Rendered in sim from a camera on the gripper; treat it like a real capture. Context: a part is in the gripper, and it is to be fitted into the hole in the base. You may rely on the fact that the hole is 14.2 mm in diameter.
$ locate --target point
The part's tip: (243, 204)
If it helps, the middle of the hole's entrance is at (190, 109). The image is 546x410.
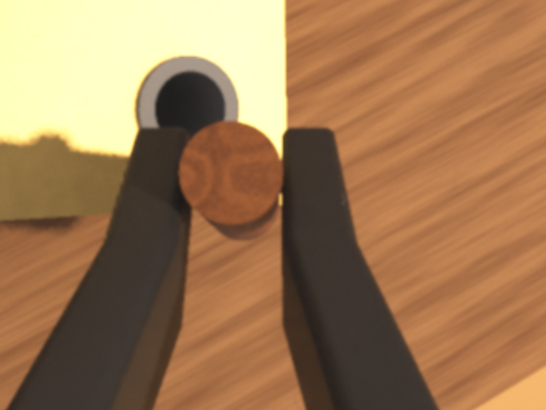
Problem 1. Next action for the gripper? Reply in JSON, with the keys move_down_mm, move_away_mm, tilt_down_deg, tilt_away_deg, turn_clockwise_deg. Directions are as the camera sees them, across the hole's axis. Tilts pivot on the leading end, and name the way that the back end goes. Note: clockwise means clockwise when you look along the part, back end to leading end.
{"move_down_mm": -16.4, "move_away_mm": -10.5, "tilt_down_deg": 5, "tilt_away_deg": 26, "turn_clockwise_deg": 0}
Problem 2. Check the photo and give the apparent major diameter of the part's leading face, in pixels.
73 px
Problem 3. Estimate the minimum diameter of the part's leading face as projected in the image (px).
73 px
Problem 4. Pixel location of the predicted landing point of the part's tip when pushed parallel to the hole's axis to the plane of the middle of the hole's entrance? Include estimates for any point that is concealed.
(232, 202)
